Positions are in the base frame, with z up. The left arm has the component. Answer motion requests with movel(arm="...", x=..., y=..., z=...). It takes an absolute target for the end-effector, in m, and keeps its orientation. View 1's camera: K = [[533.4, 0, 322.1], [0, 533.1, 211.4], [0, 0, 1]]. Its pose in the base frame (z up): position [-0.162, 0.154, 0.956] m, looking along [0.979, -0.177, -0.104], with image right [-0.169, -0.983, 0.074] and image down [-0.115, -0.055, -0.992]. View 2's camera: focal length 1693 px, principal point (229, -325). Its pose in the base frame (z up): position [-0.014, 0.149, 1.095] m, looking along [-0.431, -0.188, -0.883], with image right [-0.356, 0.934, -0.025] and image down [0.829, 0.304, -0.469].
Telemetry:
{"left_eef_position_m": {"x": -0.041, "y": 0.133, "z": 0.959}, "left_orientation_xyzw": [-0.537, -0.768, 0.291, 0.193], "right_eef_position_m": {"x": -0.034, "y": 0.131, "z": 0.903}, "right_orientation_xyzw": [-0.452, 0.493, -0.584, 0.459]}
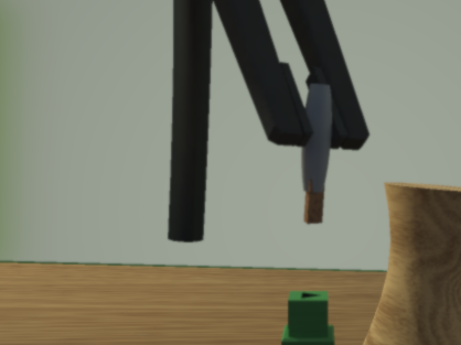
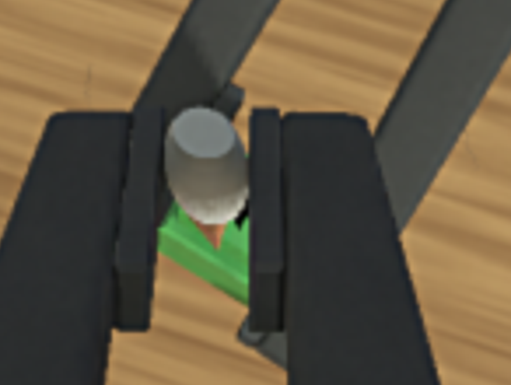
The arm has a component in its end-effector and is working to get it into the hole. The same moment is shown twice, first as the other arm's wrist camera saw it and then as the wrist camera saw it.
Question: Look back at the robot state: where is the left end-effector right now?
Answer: {"x": -0.041, "y": 0.133, "z": 0.959}
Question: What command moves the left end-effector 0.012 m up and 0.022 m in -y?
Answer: movel(arm="left", x=-0.041, y=0.111, z=0.971)
